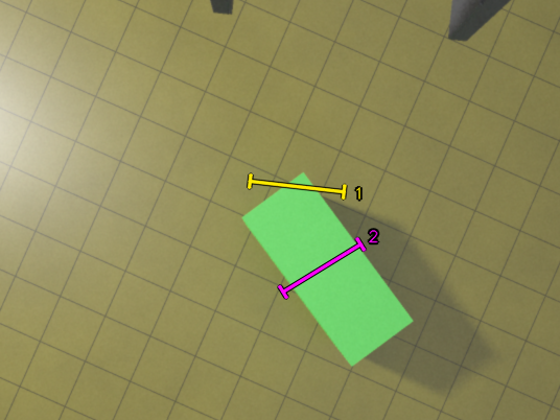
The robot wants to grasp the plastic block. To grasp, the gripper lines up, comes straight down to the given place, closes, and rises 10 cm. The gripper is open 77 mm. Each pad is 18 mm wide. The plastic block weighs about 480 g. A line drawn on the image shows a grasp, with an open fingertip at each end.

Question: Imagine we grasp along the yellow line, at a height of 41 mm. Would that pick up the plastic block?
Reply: No.
